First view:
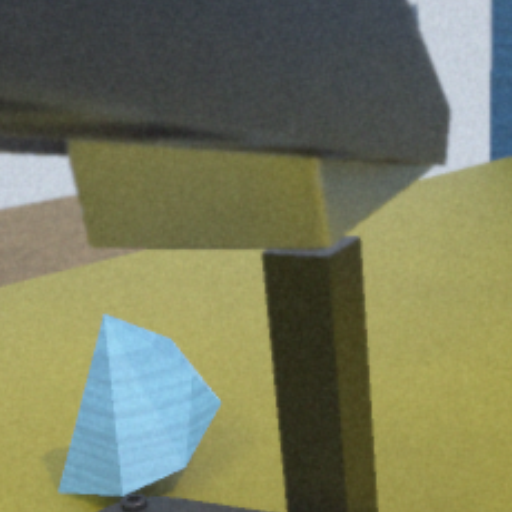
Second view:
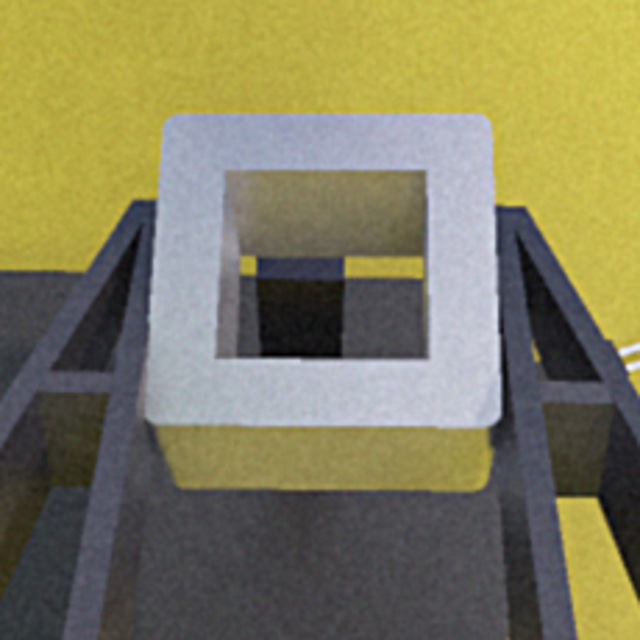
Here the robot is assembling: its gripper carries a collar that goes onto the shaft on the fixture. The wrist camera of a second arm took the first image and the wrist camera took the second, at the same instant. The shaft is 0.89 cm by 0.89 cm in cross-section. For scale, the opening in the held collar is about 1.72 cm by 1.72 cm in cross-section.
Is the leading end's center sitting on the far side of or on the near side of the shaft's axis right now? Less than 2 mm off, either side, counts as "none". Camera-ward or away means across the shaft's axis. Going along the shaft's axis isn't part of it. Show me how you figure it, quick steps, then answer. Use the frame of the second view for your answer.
The second view: leading end at [330, 341], shaft at [301, 240]
The first view: leading end at [266, 206], shaft at [311, 244]
Let g be the gap along the axis, d the offset away from the second view's camera, and s the offset to the right in the second view
s ≈ 2.8 mm
In the second view it looks -9.3 mm out along the axis: 0.5 g + 0.87 d - 0.02 s = -9.3
In the first view it looks 4.3 mm out along the axis: 0.97 g + 0.22 d - 0.11 s = 4.3
Solving: g = 8.2 mm, d = -15.4 mm
So: Near side
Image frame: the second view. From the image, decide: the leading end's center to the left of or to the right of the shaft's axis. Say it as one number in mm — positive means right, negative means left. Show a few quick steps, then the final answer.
Leading end at [330, 341], shaft at [301, 240]
Gap along the axis ≈ 8.2 mm
Pushed straight on, it lands at [329, 379]
Its miss has a component of 28.5 px right
Scale that way ≈ 10.11 px/mm
Offset = 28.5 / 10.11 = 2.8 mm
So: 2.8
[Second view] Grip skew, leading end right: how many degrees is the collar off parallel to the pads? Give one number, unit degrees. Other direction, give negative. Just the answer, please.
2
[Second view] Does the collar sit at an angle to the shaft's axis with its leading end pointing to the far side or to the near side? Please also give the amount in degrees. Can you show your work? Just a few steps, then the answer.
If it were straight, the collar would be seen about 26° from end-on
It's seen about 22° from end-on
Its rear end leans 26 - 22 = 4° to the near side, so its leading end points to the far side
So: 4 deg to the far side
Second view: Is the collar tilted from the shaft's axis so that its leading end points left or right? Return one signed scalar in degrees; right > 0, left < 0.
2
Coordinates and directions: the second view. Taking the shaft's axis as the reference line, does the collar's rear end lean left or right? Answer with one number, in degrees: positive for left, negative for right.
2
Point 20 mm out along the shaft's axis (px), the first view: [297, 70]
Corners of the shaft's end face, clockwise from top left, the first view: [261, 252], [295, 233], [360, 236], [328, 256]
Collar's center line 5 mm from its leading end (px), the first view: [258, 159]
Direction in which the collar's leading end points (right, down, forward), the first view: [0.14, 0.87, 0.47]
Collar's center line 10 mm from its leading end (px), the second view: [326, 297]
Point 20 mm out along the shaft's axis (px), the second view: [300, 130]
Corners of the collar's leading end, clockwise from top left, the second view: [186, 204], [479, 205], [488, 491], [168, 489]
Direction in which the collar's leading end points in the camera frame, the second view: [0.04, 0.45, 0.89]
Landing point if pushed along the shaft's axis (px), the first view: [273, 281]
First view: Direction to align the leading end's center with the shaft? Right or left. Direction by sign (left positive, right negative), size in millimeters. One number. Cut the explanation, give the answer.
-4.7
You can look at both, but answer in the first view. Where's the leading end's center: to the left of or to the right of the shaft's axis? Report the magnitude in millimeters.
4.7 mm left
